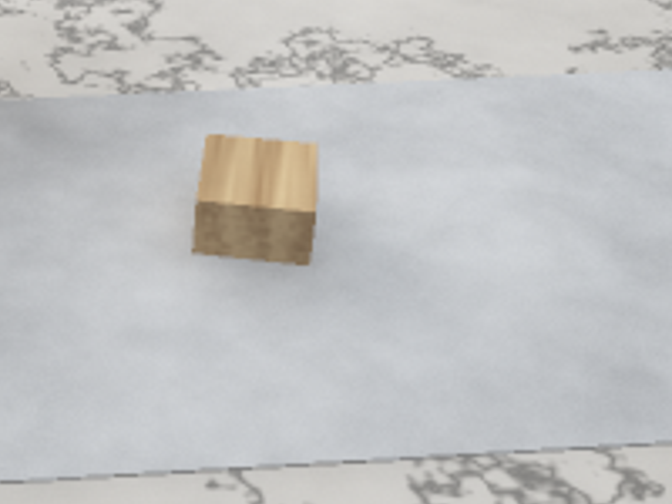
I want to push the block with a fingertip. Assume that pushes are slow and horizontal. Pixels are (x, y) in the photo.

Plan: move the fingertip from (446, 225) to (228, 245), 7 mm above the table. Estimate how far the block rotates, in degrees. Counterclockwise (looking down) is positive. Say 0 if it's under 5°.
-52

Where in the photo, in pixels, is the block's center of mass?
(256, 197)

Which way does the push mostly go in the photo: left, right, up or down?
left
